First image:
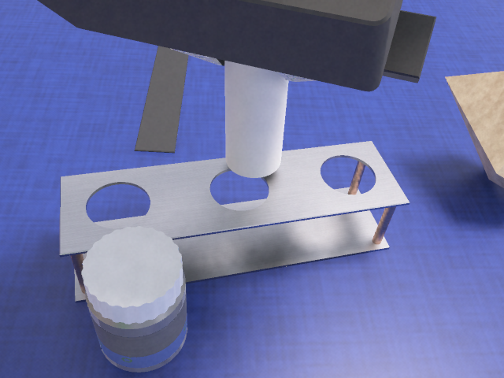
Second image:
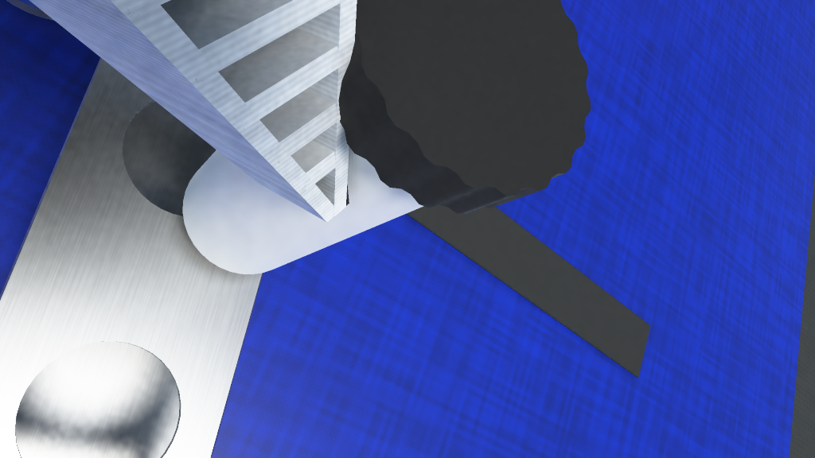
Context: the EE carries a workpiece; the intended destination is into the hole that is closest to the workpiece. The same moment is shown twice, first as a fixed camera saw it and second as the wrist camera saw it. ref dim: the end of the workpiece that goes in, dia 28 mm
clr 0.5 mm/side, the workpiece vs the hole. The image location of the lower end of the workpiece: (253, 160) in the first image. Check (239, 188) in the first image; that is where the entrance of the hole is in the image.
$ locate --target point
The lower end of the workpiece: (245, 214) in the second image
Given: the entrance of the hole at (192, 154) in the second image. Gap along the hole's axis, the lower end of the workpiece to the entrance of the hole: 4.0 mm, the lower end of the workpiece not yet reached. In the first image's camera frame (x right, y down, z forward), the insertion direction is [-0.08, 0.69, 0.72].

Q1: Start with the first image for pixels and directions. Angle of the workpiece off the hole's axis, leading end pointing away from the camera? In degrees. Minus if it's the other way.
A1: -1

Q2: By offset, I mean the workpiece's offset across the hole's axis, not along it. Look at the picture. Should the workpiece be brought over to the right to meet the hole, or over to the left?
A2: left

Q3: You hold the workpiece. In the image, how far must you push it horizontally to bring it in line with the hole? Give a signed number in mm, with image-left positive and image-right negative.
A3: +5.4 mm

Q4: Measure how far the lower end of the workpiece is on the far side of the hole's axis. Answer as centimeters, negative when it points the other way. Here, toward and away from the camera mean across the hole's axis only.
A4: 1.68

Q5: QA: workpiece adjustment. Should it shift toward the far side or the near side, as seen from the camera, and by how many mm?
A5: Near side, 16.8 mm

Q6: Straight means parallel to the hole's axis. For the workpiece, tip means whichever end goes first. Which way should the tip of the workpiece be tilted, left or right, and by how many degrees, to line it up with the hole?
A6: Left, 3 degrees

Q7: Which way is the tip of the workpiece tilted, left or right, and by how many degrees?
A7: Right, 3 degrees
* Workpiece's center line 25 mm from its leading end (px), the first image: (254, 120)
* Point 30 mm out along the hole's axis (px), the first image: (243, 142)
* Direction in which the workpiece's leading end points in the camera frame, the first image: [-0.04, 0.70, 0.71]
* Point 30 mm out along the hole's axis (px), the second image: (227, 109)
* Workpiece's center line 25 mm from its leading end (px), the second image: (288, 184)
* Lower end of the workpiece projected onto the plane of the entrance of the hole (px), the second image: (240, 217)
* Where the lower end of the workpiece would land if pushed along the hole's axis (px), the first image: (252, 166)

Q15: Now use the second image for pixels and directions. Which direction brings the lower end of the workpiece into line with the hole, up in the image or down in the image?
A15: Up

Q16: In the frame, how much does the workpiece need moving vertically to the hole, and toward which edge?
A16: 13.2 mm, toward the top edge

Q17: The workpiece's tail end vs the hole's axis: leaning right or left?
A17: Right

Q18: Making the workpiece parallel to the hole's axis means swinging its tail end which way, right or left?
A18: Left
